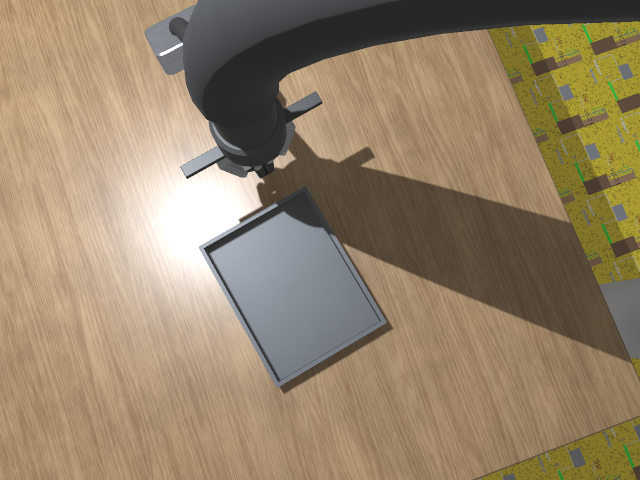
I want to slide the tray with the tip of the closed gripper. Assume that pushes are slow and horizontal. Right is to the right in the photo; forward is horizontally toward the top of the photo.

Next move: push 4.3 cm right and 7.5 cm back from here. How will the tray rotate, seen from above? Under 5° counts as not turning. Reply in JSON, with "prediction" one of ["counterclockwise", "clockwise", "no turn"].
{"prediction": "clockwise"}
